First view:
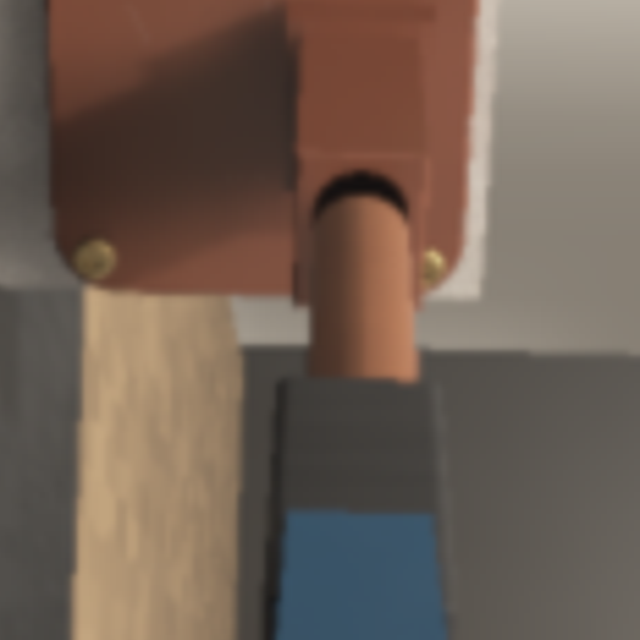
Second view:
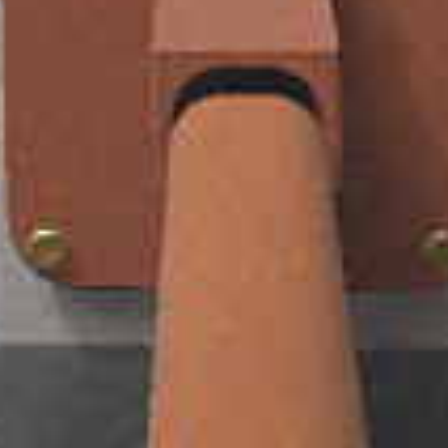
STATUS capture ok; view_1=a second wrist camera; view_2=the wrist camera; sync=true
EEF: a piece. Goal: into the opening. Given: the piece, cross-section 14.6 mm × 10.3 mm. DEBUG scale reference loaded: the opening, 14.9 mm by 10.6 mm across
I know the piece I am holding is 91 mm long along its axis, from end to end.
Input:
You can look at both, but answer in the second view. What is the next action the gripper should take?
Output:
It's lined up and straight, so push it straight in.
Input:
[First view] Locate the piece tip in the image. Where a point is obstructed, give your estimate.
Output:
[359, 260]
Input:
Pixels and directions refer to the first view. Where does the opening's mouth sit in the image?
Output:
[359, 234]
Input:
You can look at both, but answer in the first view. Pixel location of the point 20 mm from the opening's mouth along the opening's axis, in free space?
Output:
[360, 308]
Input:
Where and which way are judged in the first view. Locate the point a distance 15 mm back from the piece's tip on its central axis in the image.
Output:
[360, 318]
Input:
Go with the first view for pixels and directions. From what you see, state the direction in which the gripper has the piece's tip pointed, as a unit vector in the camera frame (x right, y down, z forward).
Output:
[0.00, -0.47, 0.88]
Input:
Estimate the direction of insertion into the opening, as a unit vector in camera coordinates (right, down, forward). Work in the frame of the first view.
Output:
[0.00, -0.47, 0.88]
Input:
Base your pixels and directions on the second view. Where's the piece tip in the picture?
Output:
[247, 151]
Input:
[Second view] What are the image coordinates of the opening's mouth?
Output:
[246, 121]
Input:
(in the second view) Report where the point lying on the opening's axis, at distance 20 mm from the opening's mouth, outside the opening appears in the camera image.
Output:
[249, 208]
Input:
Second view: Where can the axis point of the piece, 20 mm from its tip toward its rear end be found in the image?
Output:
[250, 247]
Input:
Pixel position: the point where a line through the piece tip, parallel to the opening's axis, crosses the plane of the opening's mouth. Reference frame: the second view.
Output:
[246, 121]
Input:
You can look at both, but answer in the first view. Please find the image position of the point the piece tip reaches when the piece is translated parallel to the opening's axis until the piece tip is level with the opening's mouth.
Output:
[359, 234]
